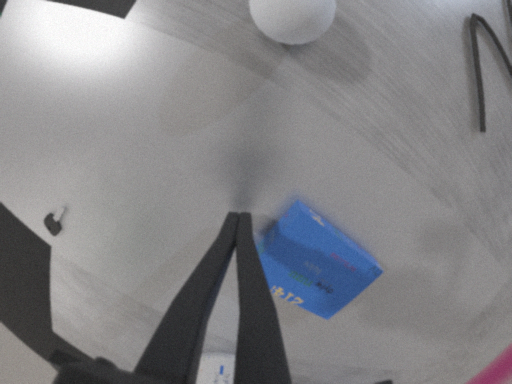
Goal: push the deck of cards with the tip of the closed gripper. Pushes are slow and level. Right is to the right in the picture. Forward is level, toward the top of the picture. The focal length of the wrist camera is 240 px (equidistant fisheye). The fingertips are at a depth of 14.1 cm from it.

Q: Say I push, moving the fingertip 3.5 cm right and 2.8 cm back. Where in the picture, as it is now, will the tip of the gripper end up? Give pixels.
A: (294, 256)

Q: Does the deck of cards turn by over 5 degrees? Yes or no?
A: No

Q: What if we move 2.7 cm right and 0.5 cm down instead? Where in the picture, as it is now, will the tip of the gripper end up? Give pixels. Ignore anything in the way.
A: (285, 215)

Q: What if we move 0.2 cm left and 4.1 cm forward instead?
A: (233, 149)
